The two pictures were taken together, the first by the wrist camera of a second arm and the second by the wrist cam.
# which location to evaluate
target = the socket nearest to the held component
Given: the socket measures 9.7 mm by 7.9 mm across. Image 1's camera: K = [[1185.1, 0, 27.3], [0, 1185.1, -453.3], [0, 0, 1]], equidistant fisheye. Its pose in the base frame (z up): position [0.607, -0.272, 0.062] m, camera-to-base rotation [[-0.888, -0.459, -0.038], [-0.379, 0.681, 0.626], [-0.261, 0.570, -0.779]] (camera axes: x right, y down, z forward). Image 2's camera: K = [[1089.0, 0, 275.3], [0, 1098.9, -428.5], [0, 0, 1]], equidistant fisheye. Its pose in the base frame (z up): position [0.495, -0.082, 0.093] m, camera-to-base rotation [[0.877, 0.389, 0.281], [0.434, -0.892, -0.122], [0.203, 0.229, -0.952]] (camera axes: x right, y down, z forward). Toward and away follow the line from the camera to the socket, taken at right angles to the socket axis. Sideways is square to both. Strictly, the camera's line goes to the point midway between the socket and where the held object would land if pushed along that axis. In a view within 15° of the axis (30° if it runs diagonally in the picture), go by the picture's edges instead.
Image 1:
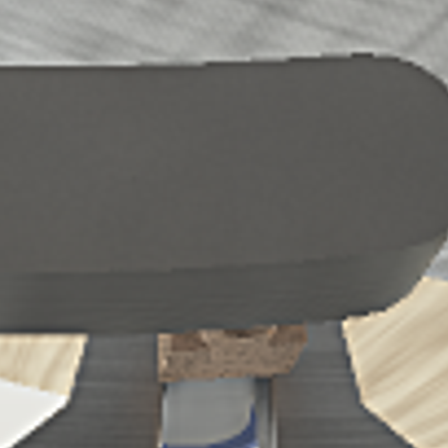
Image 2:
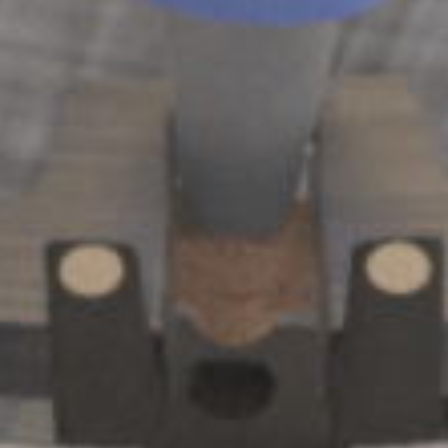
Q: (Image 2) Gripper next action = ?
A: It's lined up and straight, so slide it straight in.
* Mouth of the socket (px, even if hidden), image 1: (265, 249)
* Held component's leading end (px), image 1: (244, 303)
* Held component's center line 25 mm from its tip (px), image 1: (213, 374)
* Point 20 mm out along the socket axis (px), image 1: (236, 321)
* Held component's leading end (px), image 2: (233, 314)
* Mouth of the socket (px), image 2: (230, 382)
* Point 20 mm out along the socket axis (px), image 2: (235, 286)
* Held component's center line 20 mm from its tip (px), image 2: (238, 197)
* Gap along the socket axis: 15 mm
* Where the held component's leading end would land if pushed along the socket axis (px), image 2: (229, 381)
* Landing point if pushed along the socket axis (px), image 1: (266, 248)
